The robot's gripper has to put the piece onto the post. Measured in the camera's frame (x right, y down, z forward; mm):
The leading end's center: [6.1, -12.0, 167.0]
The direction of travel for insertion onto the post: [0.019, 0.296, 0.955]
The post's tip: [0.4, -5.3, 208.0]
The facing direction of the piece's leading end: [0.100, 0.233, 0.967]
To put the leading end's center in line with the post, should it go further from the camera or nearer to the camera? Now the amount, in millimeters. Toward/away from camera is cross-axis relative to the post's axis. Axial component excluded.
5.8 mm further

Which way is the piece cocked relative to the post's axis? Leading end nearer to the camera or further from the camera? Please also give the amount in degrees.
4° further

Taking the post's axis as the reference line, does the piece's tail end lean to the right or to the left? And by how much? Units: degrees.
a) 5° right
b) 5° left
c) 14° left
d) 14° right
b

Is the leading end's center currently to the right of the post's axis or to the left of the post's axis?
right
